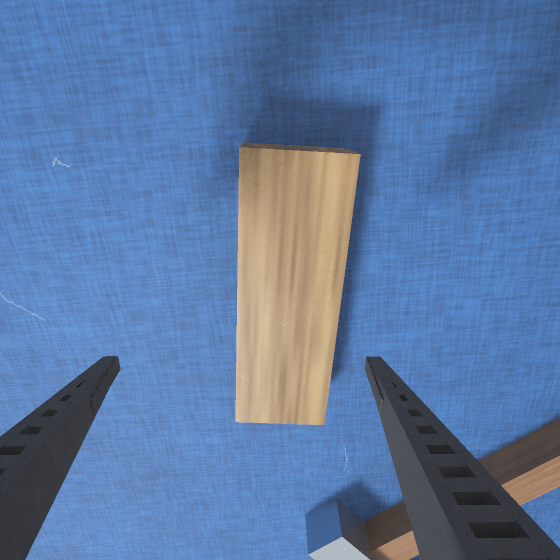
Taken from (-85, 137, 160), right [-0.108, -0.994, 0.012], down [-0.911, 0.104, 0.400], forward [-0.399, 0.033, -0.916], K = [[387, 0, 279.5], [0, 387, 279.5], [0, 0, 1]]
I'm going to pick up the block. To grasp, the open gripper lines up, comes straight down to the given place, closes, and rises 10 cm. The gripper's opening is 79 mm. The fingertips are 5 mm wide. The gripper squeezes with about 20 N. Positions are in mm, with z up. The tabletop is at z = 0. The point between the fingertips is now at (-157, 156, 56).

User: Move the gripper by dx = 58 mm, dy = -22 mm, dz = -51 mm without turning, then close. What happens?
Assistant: It's held firmly, and lifts cleanly.

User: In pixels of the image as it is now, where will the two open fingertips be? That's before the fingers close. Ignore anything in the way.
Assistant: (183, 151) and (390, 153)

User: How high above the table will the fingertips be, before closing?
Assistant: 5 mm
